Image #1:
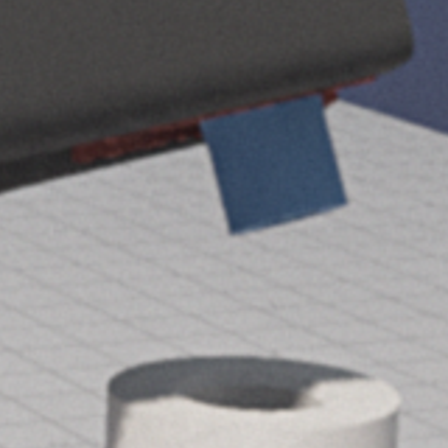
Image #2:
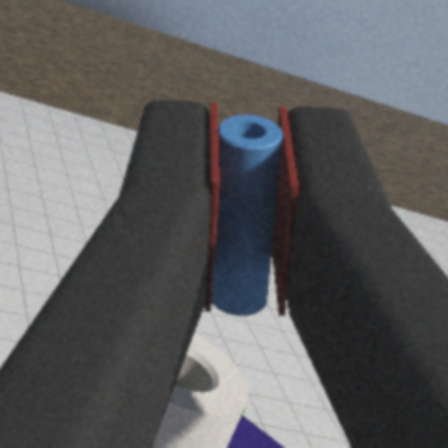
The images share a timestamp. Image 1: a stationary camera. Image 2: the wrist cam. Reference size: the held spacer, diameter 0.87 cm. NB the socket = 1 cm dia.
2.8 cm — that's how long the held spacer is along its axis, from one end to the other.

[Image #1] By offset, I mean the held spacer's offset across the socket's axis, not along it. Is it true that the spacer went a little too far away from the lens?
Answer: No
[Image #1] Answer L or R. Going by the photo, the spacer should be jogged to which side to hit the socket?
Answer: L
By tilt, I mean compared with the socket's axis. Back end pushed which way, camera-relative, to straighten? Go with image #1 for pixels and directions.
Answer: Toward the camera.
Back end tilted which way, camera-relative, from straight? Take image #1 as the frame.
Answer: Away from the camera.
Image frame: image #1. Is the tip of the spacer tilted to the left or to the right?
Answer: The tip is tilted to the right.
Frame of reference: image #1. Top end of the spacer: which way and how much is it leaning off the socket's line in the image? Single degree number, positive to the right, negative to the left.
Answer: -17°
